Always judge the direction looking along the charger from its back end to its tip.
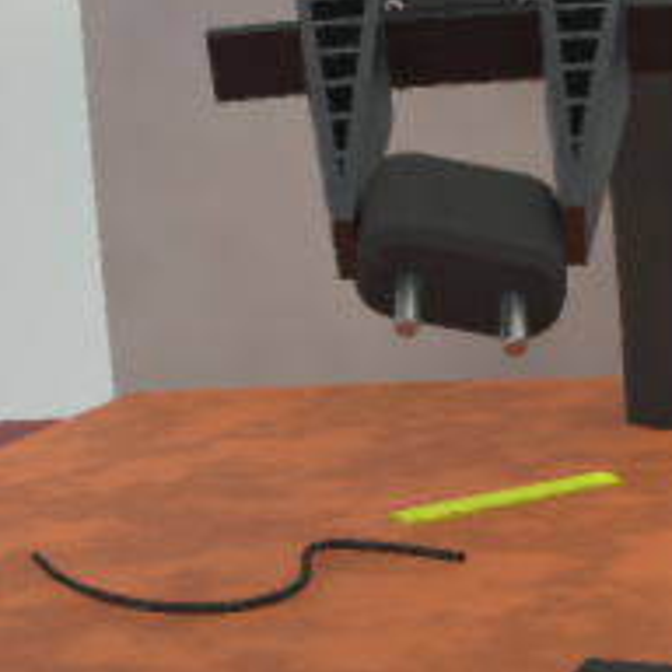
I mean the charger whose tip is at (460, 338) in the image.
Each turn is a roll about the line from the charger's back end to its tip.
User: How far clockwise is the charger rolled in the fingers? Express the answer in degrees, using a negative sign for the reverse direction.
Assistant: -17

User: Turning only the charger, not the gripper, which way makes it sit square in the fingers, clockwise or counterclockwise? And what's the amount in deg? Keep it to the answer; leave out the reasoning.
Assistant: 17° clockwise
